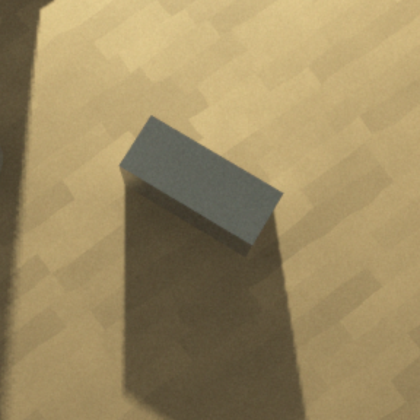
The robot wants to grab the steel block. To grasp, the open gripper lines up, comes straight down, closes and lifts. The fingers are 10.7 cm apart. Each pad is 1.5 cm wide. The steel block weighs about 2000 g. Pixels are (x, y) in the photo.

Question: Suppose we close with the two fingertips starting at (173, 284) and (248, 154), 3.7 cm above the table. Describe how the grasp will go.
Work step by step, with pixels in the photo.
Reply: Way in: clear.
The fingers overlap it by 2.2 cm from their tips.
Width at the pads: 4.4 cm
Once gripped, the pads press on it about 10° from head-on.
Weight: about 2000 g
Center of mass: (200, 188), 1.8 cm horizontally from the middle of where it's gripped
That's more twist than the pads can resist.
Answer: It swings in the fingers, since they grip too far from its center of mass.
